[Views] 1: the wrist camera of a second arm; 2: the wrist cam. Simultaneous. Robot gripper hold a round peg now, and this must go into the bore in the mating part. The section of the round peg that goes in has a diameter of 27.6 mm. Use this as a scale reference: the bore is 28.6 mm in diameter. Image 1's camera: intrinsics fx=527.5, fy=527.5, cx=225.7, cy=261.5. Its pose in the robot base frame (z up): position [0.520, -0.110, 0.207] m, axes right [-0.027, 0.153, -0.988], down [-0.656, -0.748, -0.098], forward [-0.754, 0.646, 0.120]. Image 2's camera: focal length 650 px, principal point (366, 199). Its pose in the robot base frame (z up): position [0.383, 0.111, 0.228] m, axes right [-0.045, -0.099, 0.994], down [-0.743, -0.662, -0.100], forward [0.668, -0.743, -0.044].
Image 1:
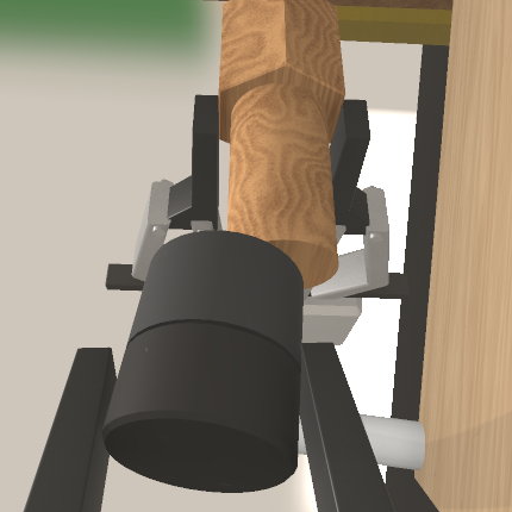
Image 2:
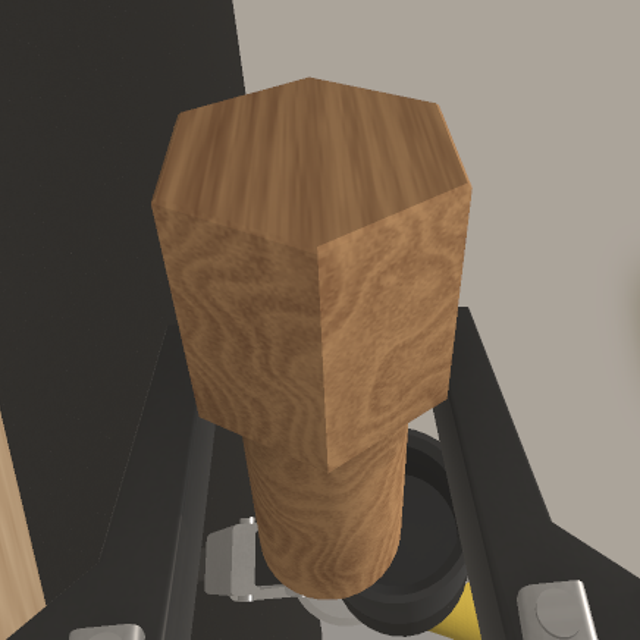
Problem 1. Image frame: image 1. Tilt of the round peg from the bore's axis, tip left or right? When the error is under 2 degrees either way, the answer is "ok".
right
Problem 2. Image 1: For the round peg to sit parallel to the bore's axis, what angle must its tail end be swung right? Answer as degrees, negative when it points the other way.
5.6
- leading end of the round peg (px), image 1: (281, 268)
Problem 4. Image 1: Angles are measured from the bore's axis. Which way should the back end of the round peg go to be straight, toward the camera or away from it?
Away from the camera, by 12.7°.
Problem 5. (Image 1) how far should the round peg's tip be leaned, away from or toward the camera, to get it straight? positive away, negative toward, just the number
-12.7°
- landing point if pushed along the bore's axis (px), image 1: (279, 303)
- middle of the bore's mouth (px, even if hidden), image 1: (225, 284)
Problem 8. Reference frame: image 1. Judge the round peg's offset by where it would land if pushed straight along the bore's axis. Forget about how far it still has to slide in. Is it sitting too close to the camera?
No
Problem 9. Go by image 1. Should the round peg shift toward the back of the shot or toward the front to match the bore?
Toward the front
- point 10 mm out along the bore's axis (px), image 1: (230, 252)
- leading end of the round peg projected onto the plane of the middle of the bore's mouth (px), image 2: (336, 539)
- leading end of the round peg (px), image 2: (330, 524)
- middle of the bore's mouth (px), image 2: (393, 507)
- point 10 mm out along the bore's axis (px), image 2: (392, 492)
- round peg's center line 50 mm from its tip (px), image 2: (322, 349)
